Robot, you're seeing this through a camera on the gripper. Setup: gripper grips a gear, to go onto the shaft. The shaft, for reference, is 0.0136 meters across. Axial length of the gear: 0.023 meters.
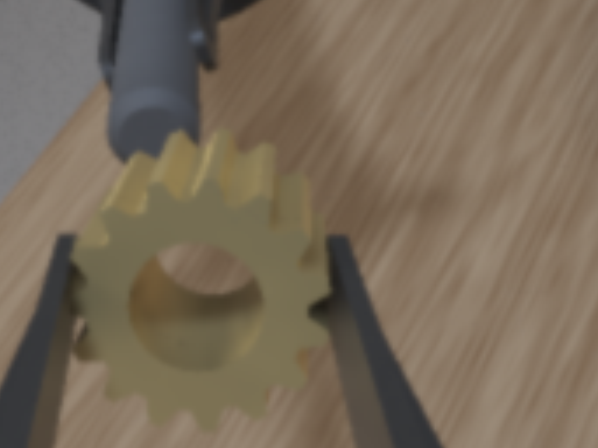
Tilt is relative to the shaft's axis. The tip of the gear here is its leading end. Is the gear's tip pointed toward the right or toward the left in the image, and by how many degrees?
Toward the right, 5°
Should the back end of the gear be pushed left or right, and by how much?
Right, 5°
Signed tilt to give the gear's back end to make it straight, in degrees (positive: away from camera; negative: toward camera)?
+12°
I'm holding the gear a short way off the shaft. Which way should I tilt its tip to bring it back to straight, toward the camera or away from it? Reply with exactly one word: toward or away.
toward
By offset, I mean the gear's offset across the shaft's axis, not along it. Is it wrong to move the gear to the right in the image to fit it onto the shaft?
Yes
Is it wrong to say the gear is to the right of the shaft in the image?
No
